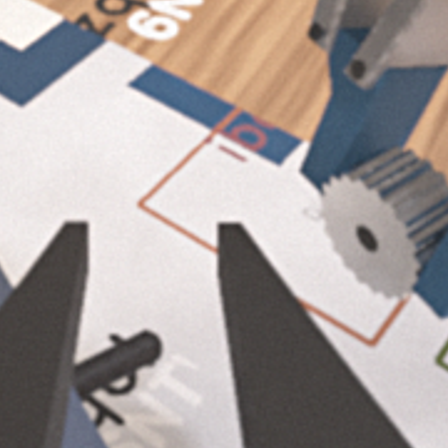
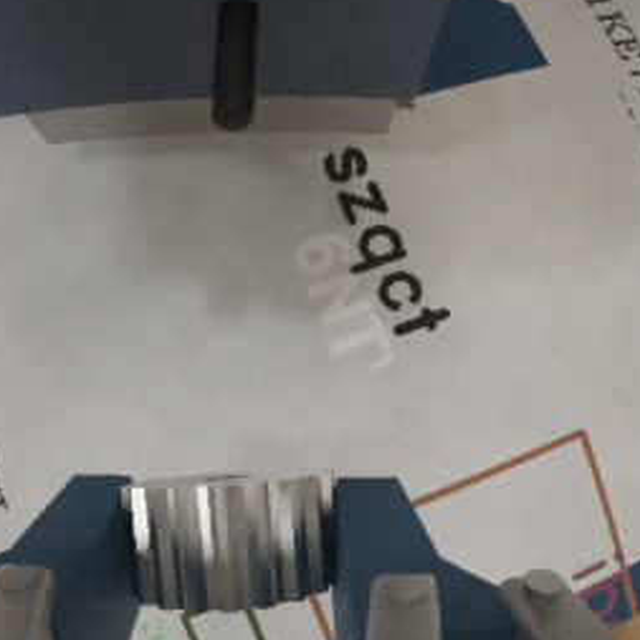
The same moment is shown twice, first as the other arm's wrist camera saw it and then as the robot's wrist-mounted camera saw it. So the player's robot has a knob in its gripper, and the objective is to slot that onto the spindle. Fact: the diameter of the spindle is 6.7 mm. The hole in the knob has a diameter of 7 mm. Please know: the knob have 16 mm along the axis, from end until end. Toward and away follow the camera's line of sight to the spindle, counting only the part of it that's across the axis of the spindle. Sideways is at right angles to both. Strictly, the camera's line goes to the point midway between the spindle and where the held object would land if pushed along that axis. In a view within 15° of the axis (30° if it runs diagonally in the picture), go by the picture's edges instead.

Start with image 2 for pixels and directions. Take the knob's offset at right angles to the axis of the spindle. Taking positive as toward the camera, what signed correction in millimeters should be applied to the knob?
+1.3 mm

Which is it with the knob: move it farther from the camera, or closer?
Move it closer to the camera, 1.3 mm.

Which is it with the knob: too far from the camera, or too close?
Too far from the camera, 1.3 mm.

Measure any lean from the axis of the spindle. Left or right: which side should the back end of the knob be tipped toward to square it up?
Left

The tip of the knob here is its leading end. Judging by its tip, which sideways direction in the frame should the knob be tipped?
Right
